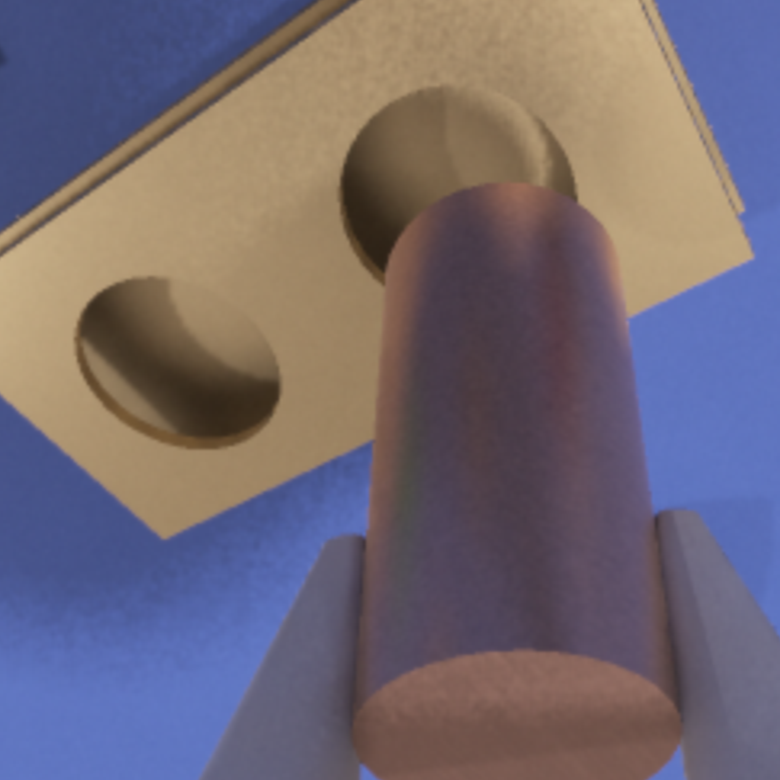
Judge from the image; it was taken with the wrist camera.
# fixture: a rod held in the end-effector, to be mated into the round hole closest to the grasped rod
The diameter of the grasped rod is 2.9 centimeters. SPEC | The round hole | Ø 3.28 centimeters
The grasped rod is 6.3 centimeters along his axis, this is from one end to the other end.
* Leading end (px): [503, 291]
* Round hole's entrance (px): [457, 209]
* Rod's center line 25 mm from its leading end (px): [507, 435]
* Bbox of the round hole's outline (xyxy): [339, 85, 576, 313]
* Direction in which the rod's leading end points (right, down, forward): [0.00, -0.82, 0.57]
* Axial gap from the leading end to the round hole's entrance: 21.9 mm
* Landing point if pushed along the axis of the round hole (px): [510, 203]
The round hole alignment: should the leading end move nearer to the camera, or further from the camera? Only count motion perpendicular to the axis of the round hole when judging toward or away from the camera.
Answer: Further
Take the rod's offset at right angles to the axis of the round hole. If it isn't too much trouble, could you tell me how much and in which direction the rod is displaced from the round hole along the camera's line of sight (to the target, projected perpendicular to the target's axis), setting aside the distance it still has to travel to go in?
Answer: 1.8 mm toward the camera
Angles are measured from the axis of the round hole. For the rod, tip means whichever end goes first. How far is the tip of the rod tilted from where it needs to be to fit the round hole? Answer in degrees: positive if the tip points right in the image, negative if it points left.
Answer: -4.2°
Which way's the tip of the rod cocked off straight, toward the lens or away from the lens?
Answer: Toward
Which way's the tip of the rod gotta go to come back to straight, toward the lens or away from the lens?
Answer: Away
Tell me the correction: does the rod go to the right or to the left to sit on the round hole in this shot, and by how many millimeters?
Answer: To the left, 7.0 millimeters
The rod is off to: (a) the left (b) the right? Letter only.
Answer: b
